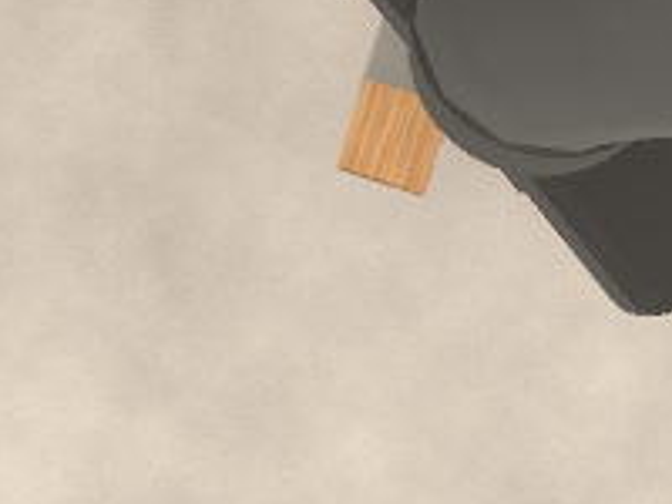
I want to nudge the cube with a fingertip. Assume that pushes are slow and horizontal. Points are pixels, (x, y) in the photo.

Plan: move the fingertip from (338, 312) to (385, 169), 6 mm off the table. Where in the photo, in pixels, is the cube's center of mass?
(395, 138)

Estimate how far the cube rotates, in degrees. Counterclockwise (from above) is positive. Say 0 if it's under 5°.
0
